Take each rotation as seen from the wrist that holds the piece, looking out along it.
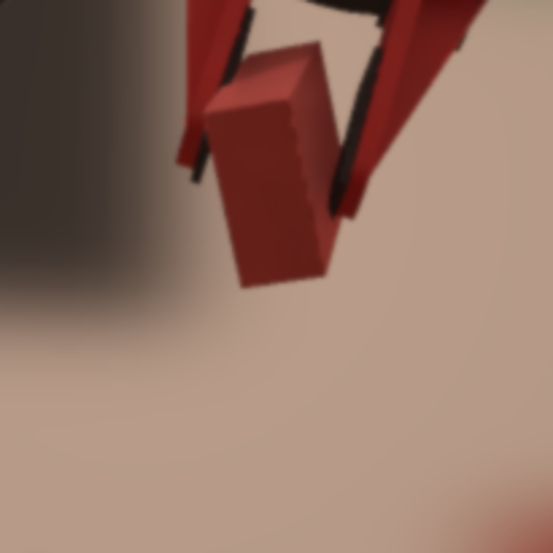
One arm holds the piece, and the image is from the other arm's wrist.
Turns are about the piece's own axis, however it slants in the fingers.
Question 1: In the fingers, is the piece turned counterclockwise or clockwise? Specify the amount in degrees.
clockwise, 29°
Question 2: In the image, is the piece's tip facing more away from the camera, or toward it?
toward
